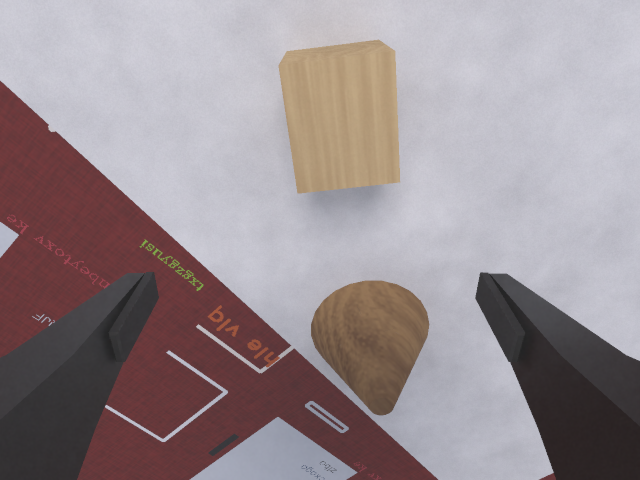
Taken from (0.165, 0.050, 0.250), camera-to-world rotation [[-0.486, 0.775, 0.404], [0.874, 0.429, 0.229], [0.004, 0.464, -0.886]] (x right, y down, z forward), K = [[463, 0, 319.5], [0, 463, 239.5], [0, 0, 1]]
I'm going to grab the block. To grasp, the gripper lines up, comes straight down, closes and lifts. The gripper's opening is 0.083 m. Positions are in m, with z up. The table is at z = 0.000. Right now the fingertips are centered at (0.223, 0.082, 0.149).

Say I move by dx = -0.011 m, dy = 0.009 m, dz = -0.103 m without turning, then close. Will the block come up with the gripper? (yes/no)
yes

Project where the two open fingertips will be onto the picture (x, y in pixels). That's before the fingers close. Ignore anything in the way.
(253, 148) and (438, 149)

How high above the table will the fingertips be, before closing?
0.046 m
